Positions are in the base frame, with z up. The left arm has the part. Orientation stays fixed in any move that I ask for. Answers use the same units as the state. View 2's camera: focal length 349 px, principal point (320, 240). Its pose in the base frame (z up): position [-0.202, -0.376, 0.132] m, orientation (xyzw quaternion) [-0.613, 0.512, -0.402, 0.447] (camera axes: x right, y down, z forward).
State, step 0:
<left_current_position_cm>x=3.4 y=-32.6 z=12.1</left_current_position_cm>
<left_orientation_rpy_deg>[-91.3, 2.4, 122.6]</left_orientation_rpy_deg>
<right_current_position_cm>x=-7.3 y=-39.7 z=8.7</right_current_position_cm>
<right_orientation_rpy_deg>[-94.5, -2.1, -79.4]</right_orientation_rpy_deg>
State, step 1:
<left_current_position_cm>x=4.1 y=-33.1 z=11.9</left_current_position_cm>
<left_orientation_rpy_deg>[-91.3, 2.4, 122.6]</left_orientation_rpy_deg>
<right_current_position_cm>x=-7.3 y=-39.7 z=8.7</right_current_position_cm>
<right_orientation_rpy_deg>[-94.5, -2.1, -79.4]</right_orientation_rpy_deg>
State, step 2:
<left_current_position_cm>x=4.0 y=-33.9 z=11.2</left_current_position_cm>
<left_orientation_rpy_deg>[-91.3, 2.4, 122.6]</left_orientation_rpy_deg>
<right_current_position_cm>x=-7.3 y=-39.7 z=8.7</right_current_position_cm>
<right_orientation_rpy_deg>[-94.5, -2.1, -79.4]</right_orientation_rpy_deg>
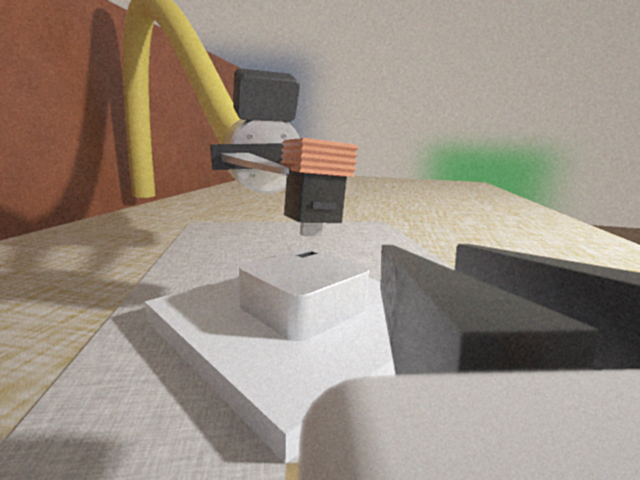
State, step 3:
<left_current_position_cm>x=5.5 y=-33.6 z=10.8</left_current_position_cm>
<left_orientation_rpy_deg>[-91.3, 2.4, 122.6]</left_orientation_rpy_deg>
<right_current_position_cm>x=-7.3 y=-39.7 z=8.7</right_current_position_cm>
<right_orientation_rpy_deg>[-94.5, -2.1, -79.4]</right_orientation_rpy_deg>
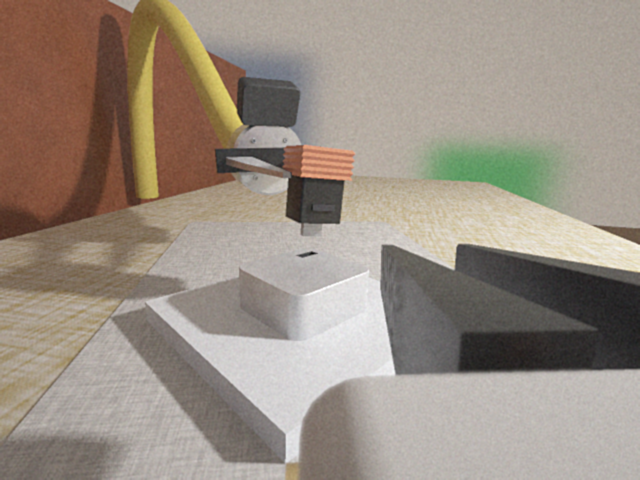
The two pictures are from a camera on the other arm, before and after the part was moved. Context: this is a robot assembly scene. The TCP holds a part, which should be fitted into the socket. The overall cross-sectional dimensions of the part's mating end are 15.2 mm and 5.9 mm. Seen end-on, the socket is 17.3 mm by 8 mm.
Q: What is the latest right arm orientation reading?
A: [-94.5, -2.1, -79.4]
